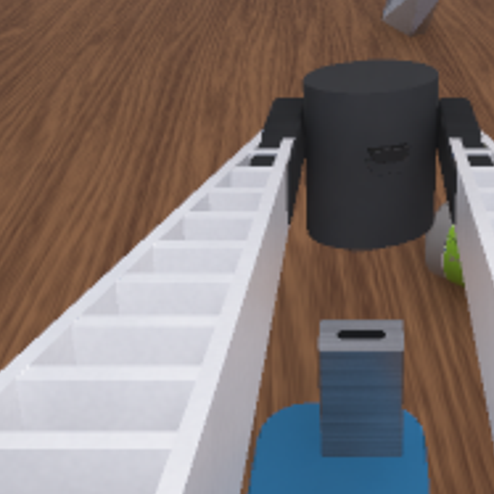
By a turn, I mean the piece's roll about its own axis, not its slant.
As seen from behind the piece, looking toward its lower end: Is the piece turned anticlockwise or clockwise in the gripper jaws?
Anticlockwise
